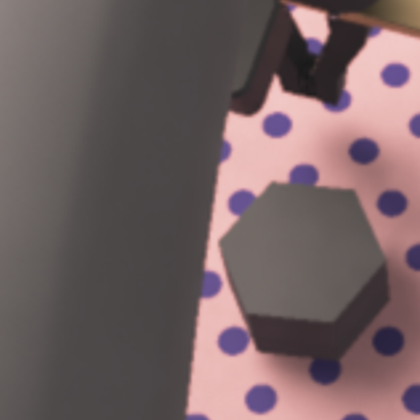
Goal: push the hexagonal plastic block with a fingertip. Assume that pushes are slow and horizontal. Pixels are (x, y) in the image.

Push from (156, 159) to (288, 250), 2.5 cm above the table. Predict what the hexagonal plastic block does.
It slides along with almost no turn.
